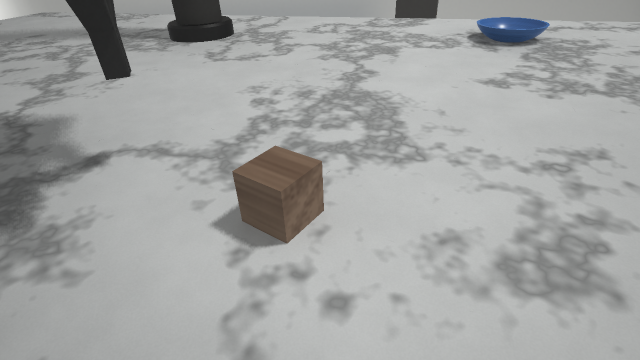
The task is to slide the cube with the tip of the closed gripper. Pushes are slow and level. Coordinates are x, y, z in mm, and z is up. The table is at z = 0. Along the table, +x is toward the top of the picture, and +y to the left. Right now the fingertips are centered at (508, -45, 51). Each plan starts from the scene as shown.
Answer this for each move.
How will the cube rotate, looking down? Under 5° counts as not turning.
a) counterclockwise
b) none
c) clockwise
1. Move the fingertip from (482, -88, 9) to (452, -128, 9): b
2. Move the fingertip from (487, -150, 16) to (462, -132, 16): a
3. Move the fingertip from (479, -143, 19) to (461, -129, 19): a
